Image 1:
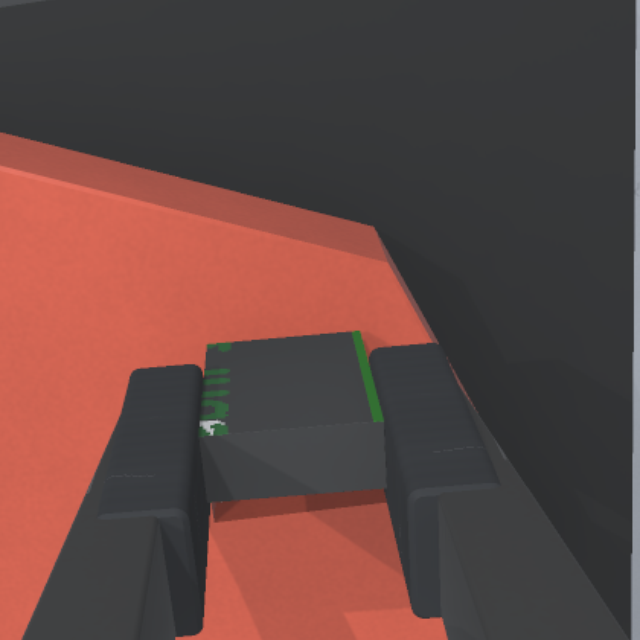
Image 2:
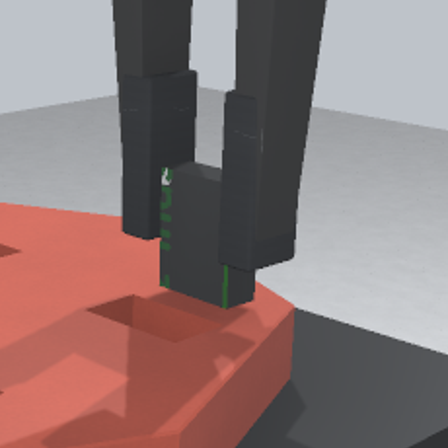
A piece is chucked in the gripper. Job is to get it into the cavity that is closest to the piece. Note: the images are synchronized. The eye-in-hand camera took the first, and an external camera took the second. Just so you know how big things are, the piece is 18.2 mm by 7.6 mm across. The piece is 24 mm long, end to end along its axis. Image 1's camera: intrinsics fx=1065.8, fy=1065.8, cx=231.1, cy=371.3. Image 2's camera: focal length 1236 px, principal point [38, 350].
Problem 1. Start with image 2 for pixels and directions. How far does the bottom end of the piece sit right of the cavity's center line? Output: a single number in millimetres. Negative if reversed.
10

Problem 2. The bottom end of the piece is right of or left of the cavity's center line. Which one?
right

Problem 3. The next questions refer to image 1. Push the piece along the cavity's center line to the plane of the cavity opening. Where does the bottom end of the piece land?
[285, 362]

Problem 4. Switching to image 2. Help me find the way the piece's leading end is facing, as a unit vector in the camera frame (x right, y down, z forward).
[0.01, 0.93, 0.37]

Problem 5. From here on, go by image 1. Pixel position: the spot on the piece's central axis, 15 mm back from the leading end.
[290, 422]

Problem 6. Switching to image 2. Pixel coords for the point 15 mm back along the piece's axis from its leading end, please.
[208, 218]

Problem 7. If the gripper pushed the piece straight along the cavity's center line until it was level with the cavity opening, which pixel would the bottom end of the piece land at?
[205, 299]

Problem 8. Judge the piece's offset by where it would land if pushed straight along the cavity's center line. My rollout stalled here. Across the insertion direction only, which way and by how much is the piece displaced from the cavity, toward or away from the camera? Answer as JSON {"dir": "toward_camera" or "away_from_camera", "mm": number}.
{"dir": "away_from_camera", "mm": 11}

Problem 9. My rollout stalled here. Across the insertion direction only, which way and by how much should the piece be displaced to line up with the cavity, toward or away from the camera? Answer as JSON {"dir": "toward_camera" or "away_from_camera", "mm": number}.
{"dir": "toward_camera", "mm": 11}

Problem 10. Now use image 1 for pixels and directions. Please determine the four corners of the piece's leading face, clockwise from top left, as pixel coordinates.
[206, 344], [360, 330], [363, 388], [213, 401]

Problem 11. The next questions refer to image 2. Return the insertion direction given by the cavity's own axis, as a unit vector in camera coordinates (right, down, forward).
[0.01, 0.93, 0.37]

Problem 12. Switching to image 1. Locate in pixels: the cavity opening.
[299, 467]

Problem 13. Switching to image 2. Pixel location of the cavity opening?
[152, 317]

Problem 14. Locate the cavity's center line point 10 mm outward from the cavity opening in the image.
[153, 266]

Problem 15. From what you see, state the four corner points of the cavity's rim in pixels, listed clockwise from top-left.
[83, 309], [133, 294], [224, 325], [174, 343]

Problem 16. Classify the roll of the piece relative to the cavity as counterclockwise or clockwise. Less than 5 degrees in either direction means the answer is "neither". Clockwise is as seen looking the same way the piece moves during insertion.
neither

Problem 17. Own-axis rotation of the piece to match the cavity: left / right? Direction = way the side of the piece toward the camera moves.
right

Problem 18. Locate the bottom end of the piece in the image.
[205, 293]

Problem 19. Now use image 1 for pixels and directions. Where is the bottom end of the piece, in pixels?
[285, 366]

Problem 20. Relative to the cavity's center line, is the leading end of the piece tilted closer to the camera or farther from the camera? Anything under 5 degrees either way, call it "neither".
neither

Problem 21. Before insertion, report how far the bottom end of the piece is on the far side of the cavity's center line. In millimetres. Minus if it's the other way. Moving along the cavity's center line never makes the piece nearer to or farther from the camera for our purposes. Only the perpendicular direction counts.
-15
